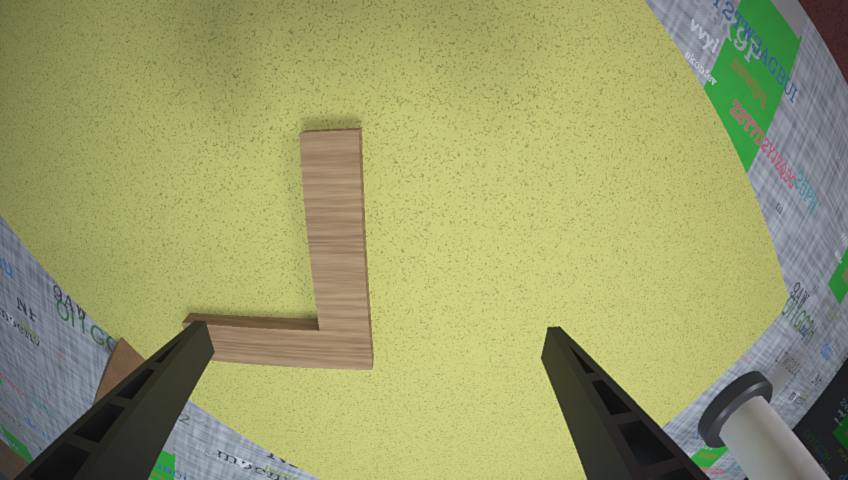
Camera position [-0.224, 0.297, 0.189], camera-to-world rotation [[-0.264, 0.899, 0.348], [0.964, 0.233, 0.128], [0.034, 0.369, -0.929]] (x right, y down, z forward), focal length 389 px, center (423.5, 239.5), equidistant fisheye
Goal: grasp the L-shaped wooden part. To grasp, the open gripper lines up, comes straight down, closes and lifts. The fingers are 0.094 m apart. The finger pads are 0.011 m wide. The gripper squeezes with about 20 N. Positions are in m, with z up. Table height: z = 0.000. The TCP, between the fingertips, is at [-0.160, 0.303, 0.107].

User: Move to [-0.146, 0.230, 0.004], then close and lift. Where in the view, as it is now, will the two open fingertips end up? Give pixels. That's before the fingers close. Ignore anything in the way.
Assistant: [177, 213] and [335, 211]

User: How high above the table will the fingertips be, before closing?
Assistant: 0.004 m

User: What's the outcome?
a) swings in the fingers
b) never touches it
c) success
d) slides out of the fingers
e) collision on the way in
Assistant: e
